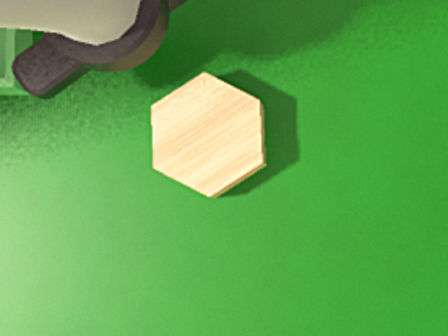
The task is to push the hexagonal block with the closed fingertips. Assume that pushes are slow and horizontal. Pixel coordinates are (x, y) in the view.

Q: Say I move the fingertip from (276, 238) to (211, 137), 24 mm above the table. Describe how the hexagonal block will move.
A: It slides along with almost no turn.
